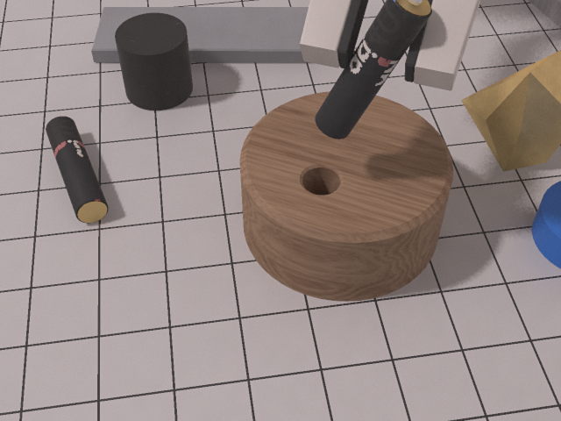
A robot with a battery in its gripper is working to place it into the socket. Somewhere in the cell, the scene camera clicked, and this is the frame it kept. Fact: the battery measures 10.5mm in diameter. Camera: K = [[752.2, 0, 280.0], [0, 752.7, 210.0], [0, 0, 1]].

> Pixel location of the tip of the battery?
(332, 125)

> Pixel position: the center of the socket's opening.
(321, 179)

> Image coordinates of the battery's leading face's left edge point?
(315, 119)

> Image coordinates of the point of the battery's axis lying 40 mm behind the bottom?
(404, 14)

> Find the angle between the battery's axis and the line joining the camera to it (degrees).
50 deg

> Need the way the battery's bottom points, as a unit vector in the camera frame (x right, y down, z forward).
[-0.37, 0.56, 0.74]

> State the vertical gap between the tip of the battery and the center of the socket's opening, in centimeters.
1.8 cm

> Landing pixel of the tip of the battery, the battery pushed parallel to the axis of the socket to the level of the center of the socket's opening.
(328, 172)

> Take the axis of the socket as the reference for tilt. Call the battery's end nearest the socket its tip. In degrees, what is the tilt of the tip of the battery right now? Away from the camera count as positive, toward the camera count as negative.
+2°

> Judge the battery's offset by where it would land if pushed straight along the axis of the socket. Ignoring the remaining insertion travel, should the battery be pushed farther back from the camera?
No.

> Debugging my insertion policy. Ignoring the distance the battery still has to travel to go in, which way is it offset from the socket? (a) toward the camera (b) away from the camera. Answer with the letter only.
b

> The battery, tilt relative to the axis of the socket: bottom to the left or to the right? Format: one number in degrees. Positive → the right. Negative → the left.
-22

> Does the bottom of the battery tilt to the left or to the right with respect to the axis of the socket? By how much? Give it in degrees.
left, 22 deg
